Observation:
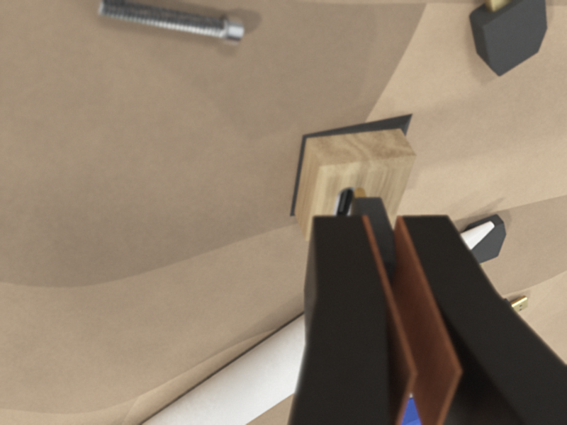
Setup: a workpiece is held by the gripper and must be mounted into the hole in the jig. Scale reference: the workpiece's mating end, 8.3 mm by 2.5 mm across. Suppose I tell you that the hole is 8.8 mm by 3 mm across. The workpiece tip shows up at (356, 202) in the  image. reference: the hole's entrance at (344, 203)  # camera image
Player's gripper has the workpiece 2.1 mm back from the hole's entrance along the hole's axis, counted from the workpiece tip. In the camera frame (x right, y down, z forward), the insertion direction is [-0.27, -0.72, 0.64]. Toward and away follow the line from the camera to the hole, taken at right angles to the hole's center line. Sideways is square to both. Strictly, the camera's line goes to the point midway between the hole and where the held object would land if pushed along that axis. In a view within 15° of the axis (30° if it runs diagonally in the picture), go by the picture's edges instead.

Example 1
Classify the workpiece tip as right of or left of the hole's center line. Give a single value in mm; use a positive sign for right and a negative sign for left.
2.4
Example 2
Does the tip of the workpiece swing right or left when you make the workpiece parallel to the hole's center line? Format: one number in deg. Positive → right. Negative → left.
-5
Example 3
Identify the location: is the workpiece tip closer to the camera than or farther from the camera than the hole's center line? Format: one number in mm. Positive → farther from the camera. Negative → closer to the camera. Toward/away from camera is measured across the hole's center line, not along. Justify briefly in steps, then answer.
Tip at (356, 202), hole at (344, 203)
Gap along the axis ≈ 2.1 mm
Pushed straight in, it lands at (353, 195)
Its miss has a component of 3.4 px closer to the camera
Scale that way ≈ 2.92 px/mm
Offset = 3.4 / 2.92 = 1.2 mm
Answer: -1.2
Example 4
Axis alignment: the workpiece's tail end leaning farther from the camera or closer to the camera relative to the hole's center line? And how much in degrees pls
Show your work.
Tip at (356, 202)
10 mm back along its center line: (366, 232)
If it were straight, that would be at (373, 238)
The difference has a component of 6.8 px closer to the camera
At about 2.88 px/mm, that's 6.8 / 2.88 = 2.4 mm
Its tail end leans asin(2.4 / 10) = 14° that way, so its tip points farther from the camera
Answer: 14° closer
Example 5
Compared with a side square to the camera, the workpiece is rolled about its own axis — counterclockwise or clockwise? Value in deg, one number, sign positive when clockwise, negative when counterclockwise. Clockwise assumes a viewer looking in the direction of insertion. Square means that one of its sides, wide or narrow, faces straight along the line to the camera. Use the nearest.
21
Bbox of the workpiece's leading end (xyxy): [349, 186, 364, 218]
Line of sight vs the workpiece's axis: 38°
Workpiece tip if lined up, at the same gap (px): (347, 210)
